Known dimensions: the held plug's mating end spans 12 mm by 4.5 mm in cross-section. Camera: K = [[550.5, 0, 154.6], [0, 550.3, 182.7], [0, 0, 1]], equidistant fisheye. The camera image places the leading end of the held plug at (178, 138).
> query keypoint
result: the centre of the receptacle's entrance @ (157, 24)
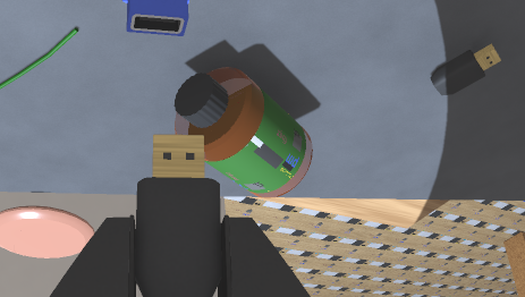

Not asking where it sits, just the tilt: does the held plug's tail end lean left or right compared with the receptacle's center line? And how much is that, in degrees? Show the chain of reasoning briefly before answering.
Leading end at (178, 138)
30 mm back along its center line: (178, 261)
If it were straight, that would be at (182, 258)
The difference has a component of 4.0 px left
At about 4.58 px/mm, that's 4.0 / 4.58 = 0.9 mm
Its tail end leans asin(0.9 / 30) = 2° that way, so its leading end points right
So: Left, 2°
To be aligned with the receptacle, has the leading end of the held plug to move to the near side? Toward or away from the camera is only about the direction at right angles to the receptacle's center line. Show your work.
Leading end at (178, 138), receptacle at (157, 24)
Gap along the axis ≈ 34.9 mm
Pushed straight in, it lands at (174, 28)
Its miss has a component of 4.6 px to the far side
Scale that way ≈ 2.42 px/mm
Offset = 4.6 / 2.42 = 1.9 mm
So: Yes
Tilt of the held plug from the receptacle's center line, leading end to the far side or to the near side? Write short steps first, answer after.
Leading end at (178, 138)
30 mm back along its center line: (178, 261)
If it were straight, that would be at (182, 258)
The difference has a component of 2.8 px to the far side
At about 1.36 px/mm, that's 2.8 / 1.36 = 2.1 mm
Its tail end leans asin(2.1 / 30) = 4° that way, so its leading end points to the near side
So: Near side
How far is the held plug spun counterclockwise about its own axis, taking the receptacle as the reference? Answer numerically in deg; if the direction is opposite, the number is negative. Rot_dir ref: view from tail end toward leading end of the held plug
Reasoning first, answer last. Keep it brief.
Across its leading end, its midline runs from (153, 137) to (203, 138)
Matched to the receptacle, that would run from (153, 136) to (202, 140)
So it's rolled about 8° counterclockwise
So: 8
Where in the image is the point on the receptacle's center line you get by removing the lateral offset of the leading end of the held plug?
(158, 134)
